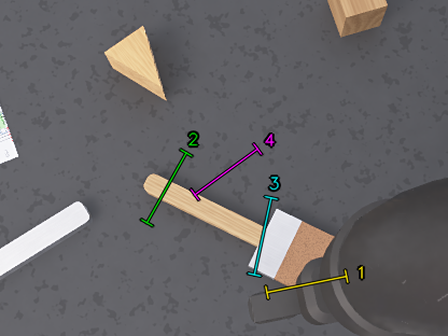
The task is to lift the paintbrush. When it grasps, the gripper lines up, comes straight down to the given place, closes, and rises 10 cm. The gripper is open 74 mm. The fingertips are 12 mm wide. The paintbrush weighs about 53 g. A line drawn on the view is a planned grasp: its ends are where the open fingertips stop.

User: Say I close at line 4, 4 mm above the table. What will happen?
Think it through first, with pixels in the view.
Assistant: Open fingertips: [194, 194] and [257, 149]
Way in: a finger hits the paintbrush at [196, 198].
Answer: A finger hits the paintbrush on the way in.
